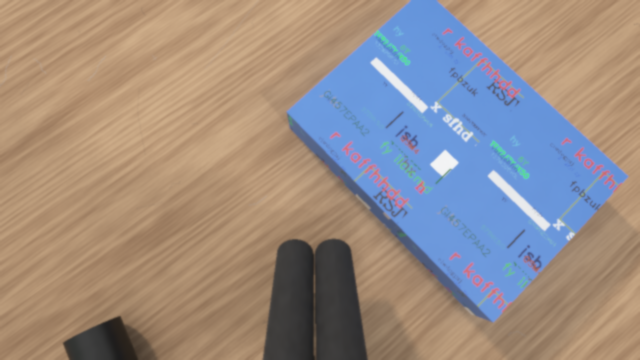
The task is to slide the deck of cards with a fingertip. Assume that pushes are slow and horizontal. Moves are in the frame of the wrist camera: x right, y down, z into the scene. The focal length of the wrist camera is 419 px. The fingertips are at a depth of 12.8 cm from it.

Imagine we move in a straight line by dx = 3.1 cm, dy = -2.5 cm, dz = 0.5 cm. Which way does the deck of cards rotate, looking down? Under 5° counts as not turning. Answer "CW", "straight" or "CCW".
straight

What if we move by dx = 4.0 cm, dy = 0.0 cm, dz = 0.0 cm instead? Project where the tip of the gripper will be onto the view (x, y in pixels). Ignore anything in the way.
(447, 266)
